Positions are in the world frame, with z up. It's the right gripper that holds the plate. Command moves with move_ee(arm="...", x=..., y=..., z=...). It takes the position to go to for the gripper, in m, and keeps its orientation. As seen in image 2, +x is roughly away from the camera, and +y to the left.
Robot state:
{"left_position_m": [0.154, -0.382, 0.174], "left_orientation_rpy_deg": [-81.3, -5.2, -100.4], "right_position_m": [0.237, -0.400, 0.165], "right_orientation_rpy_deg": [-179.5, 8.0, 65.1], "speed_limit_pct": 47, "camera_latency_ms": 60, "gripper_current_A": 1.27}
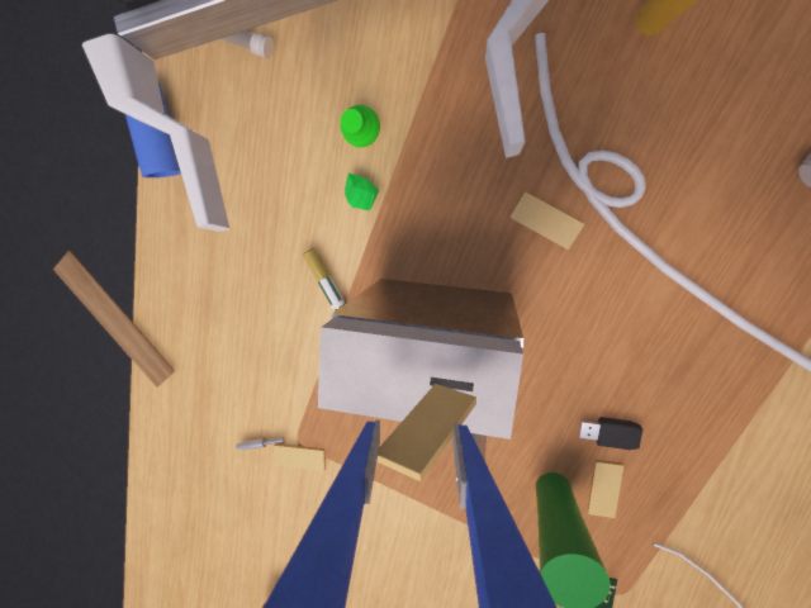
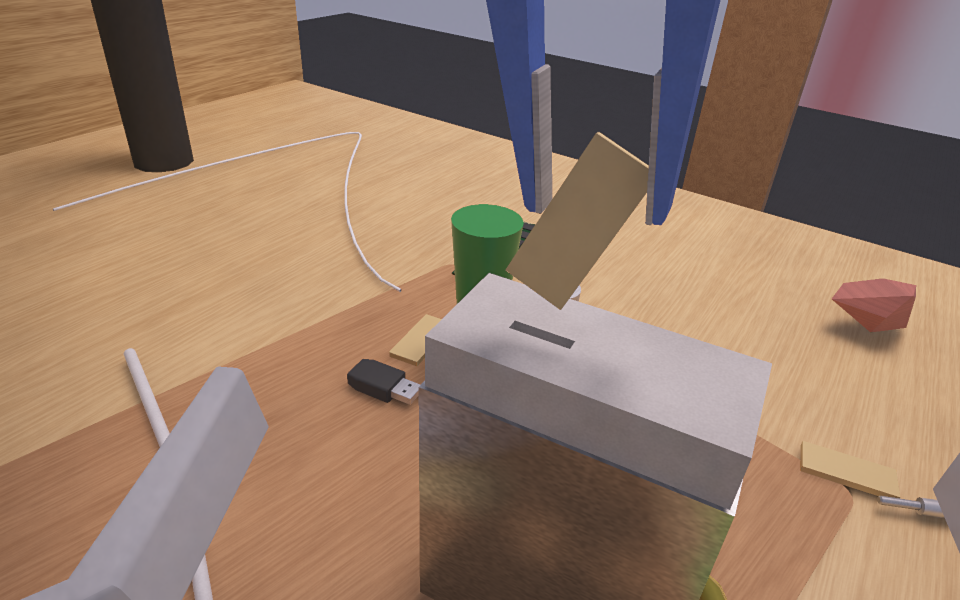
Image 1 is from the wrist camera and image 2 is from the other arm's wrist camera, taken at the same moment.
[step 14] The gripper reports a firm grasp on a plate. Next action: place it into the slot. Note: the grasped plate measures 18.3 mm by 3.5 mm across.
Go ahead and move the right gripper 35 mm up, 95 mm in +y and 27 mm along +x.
move_ee(arm="right", x=0.264, y=-0.305, z=0.200)
